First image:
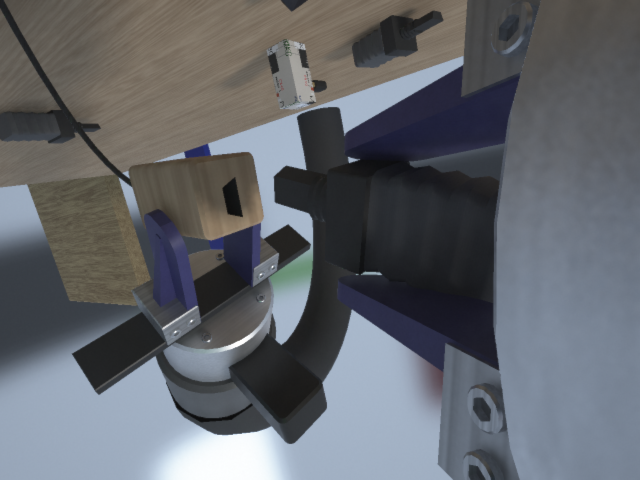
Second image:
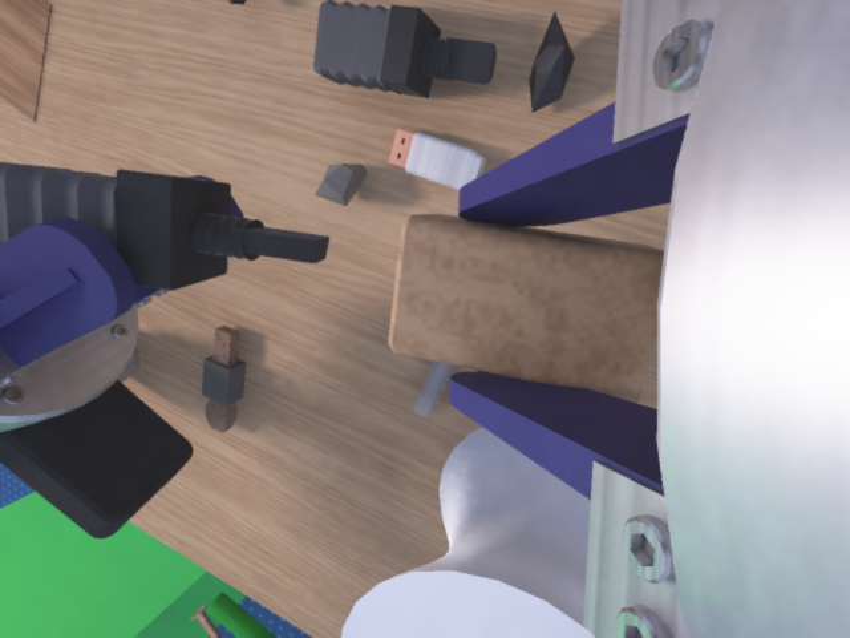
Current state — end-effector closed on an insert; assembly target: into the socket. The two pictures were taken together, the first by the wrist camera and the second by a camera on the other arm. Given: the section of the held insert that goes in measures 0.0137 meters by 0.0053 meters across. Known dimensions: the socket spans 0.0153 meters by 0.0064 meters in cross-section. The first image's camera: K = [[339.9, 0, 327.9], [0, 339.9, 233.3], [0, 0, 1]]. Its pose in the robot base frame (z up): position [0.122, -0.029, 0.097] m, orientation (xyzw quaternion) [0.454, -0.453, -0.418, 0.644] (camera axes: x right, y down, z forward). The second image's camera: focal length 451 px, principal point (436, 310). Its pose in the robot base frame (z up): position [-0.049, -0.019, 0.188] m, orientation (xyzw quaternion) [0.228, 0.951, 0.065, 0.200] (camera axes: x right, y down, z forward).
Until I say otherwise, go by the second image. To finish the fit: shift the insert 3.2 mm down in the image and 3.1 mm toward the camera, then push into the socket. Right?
Not yet. Tilt the insert's tail end 12° away from the camera, pivoting on its leading end. Then make that move, and push it straight in.
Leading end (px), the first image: (279, 187)
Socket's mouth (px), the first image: (232, 199)
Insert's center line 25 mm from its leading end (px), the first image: (343, 205)
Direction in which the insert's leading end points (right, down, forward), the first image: [-0.80, -0.27, 0.53]
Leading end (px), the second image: (322, 250)
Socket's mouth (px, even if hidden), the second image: (410, 280)
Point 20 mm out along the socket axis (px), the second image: (325, 265)
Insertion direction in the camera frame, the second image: [0.97, 0.18, -0.19]
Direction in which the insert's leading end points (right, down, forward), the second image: [0.99, 0.14, 0.02]
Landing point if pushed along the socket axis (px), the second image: (416, 266)
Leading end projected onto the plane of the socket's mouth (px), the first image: (236, 187)
